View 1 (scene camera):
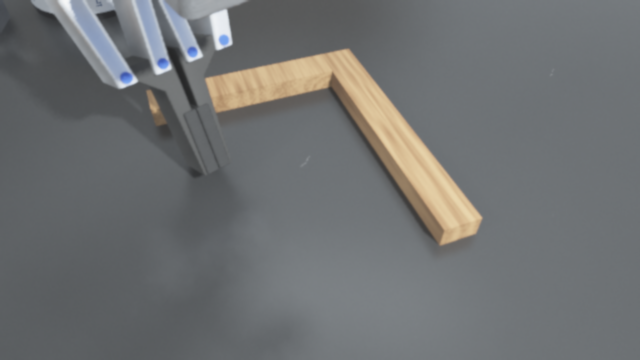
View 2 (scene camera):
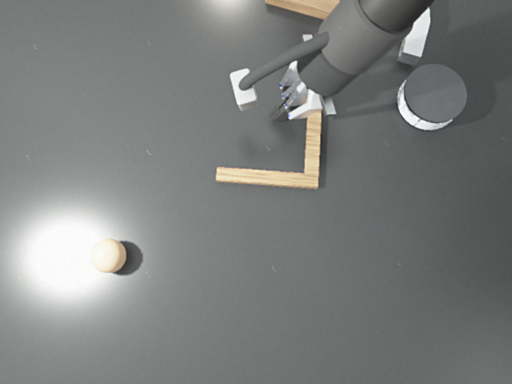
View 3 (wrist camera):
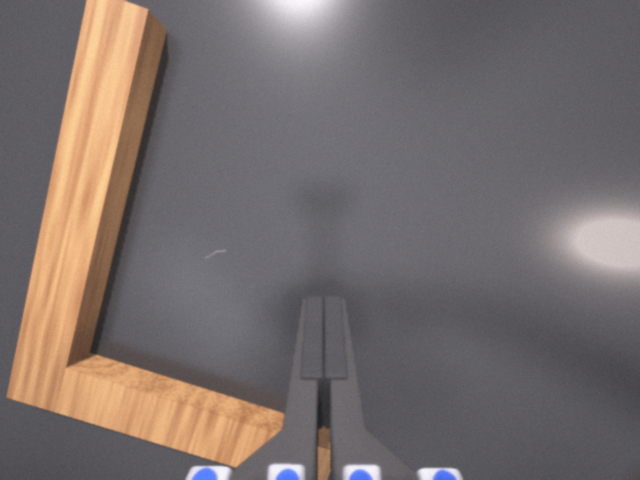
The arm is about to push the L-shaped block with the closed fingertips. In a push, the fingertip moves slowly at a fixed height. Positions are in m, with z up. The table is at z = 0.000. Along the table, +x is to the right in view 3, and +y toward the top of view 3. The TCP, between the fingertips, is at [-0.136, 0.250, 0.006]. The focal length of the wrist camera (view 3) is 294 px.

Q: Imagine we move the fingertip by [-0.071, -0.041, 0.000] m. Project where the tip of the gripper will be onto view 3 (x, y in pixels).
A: [135, 424]

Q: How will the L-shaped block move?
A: It slides, and turns clockwise by about 25° (seen from above).
